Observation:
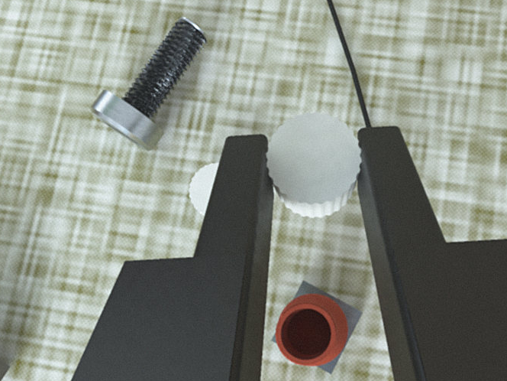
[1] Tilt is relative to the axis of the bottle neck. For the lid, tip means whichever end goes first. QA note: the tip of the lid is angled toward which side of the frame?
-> Left
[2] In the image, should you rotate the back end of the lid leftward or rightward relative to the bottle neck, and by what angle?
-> Leftward, 2°
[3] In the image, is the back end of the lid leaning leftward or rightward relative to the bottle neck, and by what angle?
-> Rightward, 2°
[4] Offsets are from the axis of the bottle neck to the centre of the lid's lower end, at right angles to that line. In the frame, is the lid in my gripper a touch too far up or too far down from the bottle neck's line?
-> up
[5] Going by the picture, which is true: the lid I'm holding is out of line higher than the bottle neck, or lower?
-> higher
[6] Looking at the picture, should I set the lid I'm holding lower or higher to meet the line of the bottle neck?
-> lower
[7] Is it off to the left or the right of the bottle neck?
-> right
